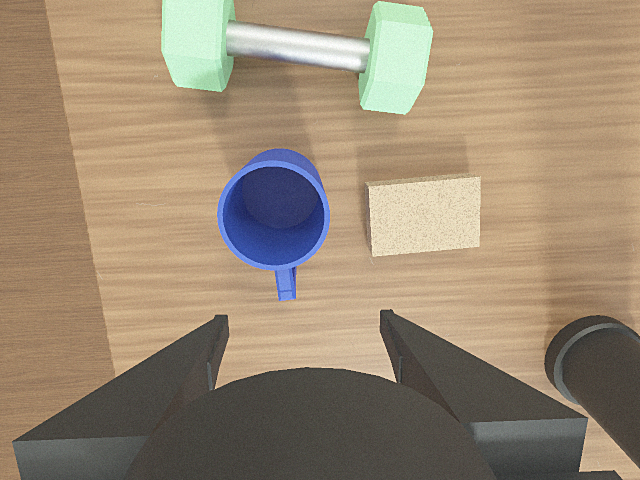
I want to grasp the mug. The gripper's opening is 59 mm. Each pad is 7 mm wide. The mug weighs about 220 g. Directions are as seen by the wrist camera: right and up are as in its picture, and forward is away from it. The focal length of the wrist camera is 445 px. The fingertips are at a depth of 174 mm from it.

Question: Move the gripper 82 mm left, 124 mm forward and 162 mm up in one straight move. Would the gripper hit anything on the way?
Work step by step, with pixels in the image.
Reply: Path of the gripper's tip: (304, 322) to (189, 46)
Height above the table: 221 mm to 54 mm
Nothing is in the way.
Answer: No.

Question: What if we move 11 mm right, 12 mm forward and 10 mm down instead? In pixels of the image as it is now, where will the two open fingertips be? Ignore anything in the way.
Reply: (262, 343) and (403, 339)

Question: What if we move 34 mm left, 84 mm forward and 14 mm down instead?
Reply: (200, 321) and (302, 318)
